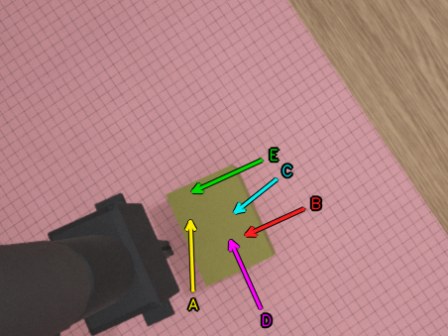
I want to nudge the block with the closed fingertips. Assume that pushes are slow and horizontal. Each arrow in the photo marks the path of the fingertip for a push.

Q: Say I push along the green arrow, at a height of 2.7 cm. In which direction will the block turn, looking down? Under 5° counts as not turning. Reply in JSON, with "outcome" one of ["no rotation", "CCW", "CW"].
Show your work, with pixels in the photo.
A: The push goes from [261, 160] to [193, 191].
In the photo, it goes mostly left.
The center of mass is at [222, 224].
The push's line passes above the center of mass.
Pushing left, above the center of mass, turns it counterclockwise.
Answer: {"outcome": "CCW"}
